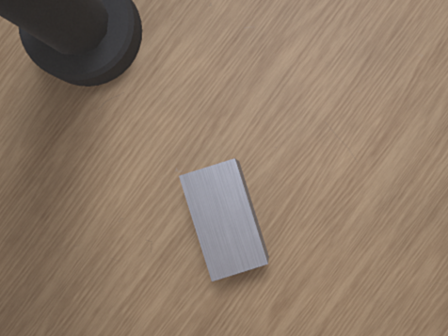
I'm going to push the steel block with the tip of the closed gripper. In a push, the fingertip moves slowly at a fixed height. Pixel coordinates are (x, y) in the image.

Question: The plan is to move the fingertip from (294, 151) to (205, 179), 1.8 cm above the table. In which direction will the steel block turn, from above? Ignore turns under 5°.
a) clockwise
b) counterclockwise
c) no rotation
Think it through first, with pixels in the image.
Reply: In the image, it goes mostly left.
The center of mass is at (226, 218).
The push's line passes above the center of mass.
Pushing left, above the center of mass, turns it counterclockwise.
Answer: b
